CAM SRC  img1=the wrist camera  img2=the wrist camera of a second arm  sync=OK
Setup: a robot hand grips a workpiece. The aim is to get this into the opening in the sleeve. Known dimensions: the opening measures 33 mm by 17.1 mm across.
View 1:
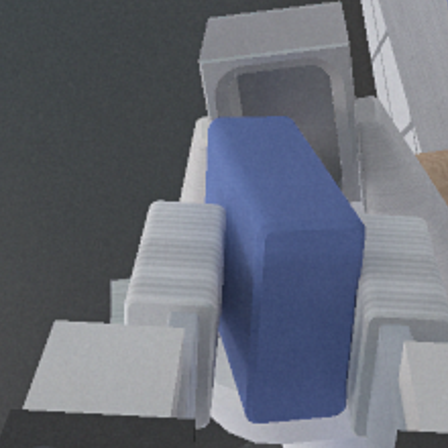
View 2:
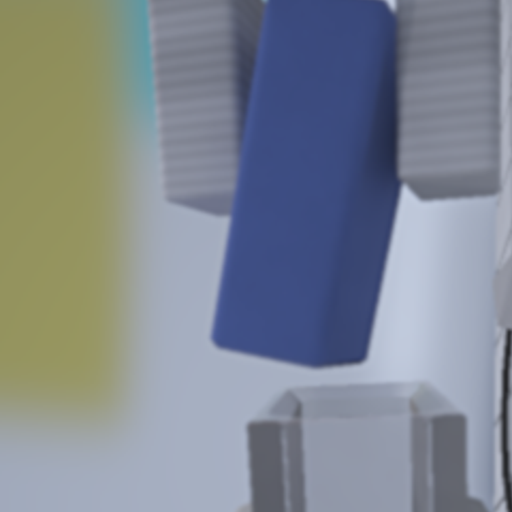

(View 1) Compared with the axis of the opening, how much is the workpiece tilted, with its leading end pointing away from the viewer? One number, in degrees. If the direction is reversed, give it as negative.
3
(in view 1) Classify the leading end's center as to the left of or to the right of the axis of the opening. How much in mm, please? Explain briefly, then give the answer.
Leading end at (246, 200), opening at (289, 164)
Gap along the axis ≈ 5.9 mm
Pushed straight in, it lands at (247, 184)
Its miss has a component of 41.3 px to the left
Scale that way ≈ 5.92 px/mm
Offset = 41.3 / 5.92 = 7.0 mm
Answer: Left, 7.0 mm
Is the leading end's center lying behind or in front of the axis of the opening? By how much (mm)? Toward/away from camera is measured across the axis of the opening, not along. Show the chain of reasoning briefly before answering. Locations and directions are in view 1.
View 1: leading end at (246, 200), opening at (289, 164)
View 2: leading end at (296, 357), opening at (355, 397)
Let g be the gap along the axis, d the offset away from view 1's camera, and s the offset to the right in view 1
s ≈ -7.0 mm
In view 1 it looks 5.7 mm out along the axis: 0.43 g + 0.9 d + 0.04 s = 5.7
In view 2 it looks 5.6 mm out along the axis: 0.99 g - 0.11 d - 0.02 s = 5.6
Solving: g = 5.9 mm, d = 3.8 mm
Answer: Behind, 3.8 mm
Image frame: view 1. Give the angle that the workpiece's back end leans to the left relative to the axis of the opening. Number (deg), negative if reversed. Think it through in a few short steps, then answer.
Leading end at (246, 200)
30 mm back along its center line: (289, 293)
If it were straight, that would be at (239, 303)
The difference has a component of 49.8 px to the right
At about 7.34 px/mm, that's 49.8 / 7.34 = 6.8 mm
Its back end leans asin(6.8 / 30) = 13° that way, so its leading end points to the left
Answer: -13
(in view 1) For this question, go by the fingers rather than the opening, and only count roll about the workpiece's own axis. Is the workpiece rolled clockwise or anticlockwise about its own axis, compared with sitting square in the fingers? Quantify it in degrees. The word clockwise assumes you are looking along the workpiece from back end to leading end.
0°
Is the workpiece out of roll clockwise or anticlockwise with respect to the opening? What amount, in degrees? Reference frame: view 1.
Clockwise, 12°
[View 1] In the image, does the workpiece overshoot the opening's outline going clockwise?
Yes.
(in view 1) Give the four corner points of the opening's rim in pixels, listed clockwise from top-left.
(223, 79), (329, 66), (350, 243), (253, 254)
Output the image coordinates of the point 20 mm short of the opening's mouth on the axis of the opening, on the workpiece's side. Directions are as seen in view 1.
(290, 223)
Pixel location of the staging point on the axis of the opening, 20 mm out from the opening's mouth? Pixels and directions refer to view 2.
(350, 245)
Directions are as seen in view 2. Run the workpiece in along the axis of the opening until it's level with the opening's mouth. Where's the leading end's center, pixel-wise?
(298, 401)
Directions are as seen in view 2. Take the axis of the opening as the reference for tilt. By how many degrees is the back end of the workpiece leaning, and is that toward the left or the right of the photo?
13°, toward the right.
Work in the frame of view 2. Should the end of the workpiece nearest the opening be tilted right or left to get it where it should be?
right
